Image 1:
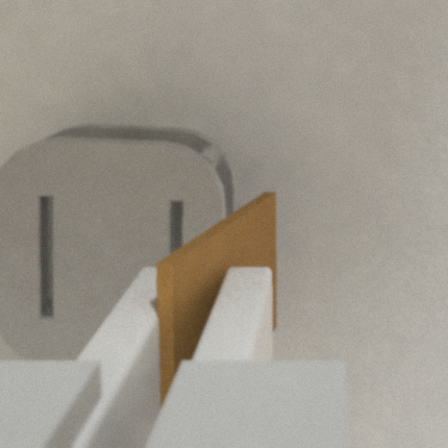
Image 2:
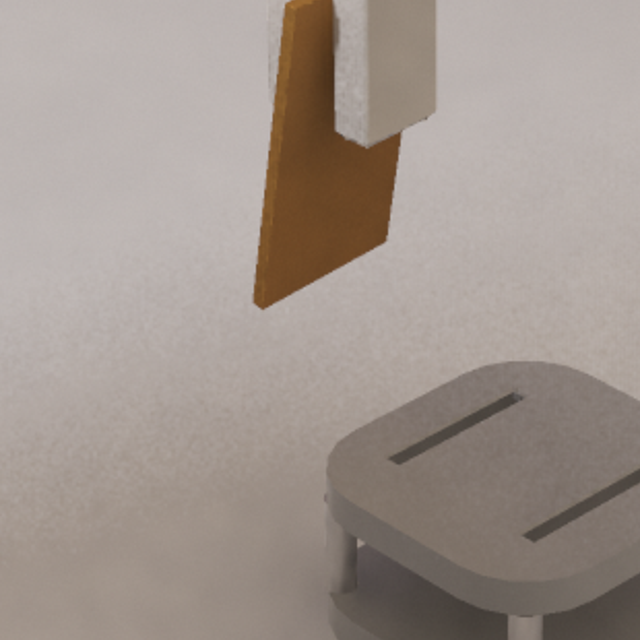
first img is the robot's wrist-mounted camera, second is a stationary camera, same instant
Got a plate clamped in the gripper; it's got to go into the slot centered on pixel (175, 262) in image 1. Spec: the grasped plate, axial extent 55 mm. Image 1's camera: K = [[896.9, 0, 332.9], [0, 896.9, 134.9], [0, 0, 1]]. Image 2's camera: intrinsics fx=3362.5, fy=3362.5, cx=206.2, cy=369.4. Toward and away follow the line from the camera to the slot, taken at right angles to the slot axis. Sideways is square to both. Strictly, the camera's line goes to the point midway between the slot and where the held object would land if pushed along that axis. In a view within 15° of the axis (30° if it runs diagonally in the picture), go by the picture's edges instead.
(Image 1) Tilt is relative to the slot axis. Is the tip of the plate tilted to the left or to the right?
The tip is tilted to the right.

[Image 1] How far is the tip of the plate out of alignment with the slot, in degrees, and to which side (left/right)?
10.6 degrees, right

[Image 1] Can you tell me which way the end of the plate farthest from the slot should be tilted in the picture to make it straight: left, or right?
Right

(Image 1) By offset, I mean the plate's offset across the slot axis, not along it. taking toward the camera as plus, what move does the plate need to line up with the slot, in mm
-15.4 mm

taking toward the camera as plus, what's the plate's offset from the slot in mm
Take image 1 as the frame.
+15.4 mm

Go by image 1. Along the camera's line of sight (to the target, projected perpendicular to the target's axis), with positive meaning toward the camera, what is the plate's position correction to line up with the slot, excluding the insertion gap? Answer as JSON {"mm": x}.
{"mm": -15.4}

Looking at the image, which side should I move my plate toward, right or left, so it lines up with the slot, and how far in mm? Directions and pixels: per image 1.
Left, 17.8 mm

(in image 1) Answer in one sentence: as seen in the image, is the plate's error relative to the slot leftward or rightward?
Its error is rightward.

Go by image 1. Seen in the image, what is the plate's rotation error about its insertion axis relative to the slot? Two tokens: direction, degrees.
anticlockwise 2.3

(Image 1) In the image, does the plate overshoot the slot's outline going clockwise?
No.

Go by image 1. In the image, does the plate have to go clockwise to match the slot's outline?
Yes.
